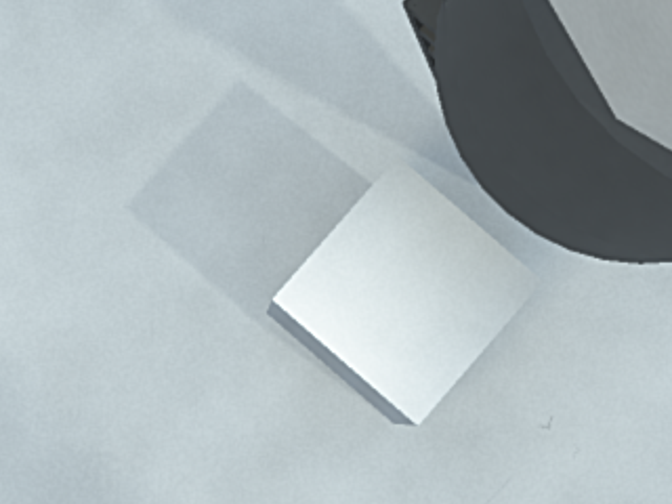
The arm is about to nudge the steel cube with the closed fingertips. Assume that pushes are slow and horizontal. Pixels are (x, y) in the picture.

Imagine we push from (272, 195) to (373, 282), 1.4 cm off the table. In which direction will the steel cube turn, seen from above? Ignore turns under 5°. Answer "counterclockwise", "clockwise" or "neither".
neither
